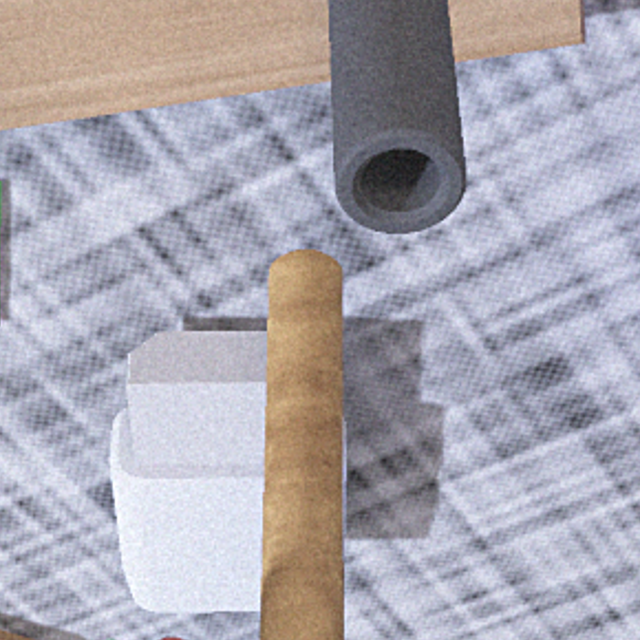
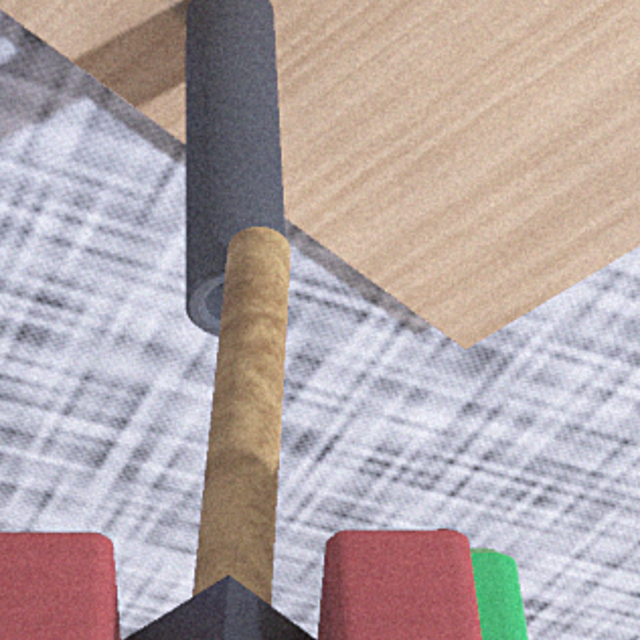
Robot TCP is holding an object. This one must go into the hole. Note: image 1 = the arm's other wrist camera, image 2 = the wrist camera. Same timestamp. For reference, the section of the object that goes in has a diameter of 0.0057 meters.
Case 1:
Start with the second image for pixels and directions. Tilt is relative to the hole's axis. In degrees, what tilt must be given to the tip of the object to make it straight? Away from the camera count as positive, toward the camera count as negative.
-8°
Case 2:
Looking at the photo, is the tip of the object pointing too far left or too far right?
It's pointing too far right.
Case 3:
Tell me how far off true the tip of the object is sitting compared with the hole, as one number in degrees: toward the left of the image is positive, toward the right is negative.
-4°
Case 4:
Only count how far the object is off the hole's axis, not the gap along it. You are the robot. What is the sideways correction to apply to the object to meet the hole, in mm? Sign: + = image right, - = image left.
-2.3 mm
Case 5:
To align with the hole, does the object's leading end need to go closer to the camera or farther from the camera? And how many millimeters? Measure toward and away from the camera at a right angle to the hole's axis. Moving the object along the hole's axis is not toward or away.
Farther, 9.3 mm
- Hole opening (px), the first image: [400, 186]
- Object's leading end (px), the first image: [306, 266]
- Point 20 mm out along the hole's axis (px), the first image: [414, 377]
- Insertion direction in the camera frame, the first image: [0.00, -0.75, 0.66]
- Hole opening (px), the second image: [237, 307]
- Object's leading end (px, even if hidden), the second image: [259, 247]
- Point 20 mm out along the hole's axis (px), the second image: [241, 478]
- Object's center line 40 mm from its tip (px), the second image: [232, 585]
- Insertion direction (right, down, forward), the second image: [0.00, -0.75, 0.66]
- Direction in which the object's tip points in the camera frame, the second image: [0.07, -0.65, 0.76]
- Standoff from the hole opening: 1.4 mm
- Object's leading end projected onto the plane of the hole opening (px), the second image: [259, 236]
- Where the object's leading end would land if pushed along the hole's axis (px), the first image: [305, 254]
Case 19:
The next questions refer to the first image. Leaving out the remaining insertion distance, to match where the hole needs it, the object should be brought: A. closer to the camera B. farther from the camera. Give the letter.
A
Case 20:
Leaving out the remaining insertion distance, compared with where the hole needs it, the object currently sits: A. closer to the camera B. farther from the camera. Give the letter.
B
